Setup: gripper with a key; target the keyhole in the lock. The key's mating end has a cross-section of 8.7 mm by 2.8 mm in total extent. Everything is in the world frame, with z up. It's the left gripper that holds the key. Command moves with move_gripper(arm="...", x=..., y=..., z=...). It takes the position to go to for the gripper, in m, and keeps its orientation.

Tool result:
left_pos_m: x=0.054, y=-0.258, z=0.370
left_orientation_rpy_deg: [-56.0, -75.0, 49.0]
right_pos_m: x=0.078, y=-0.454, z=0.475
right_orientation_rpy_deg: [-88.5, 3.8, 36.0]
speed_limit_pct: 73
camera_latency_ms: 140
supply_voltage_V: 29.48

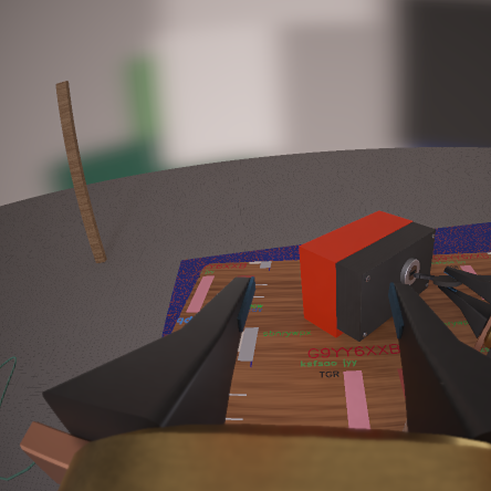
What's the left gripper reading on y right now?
-0.258 m
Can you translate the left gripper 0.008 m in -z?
move_gripper(arm="left", x=0.054, y=-0.258, z=0.362)
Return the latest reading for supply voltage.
29.48 V
